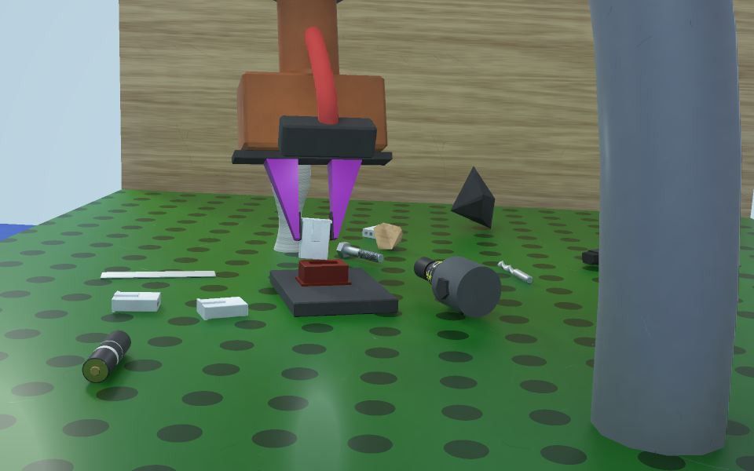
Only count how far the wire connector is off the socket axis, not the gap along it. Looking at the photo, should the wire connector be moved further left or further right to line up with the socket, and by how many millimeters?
Further right, 8.0 mm
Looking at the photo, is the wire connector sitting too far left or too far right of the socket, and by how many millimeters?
Too far left, 8.0 mm
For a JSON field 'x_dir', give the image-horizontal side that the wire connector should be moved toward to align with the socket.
right
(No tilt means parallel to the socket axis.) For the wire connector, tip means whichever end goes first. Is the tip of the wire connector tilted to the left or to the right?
The tip is tilted to the left.
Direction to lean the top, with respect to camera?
Toward the camera.
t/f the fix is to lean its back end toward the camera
true
